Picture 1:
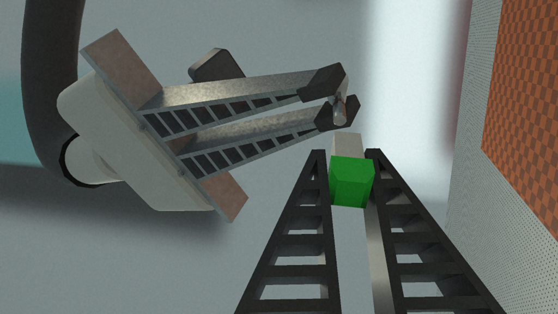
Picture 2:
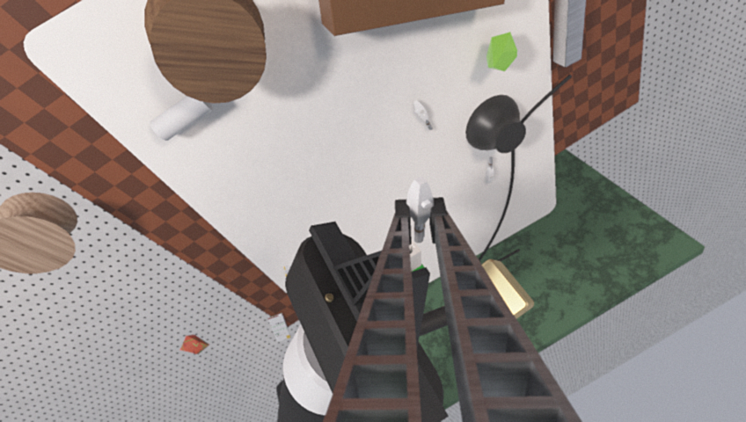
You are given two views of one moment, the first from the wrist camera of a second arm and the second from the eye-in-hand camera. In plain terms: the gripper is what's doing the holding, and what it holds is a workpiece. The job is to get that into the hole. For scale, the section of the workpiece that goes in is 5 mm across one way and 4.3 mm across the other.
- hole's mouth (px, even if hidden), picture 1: (345, 144)
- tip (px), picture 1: (339, 120)
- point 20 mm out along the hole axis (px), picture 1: (342, 115)
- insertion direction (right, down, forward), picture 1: [-0.11, 0.57, -0.81]
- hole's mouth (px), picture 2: (407, 249)
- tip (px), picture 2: (418, 239)
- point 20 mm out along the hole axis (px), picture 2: (406, 225)
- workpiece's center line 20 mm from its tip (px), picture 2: (419, 212)
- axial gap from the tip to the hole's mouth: 7.2 mm
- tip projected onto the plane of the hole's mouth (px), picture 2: (418, 247)
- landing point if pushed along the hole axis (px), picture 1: (340, 131)

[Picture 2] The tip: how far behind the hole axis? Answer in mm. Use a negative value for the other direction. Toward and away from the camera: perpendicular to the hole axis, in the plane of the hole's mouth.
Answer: 1.0

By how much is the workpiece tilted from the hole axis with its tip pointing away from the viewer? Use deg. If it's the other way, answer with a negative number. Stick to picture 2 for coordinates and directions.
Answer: -1
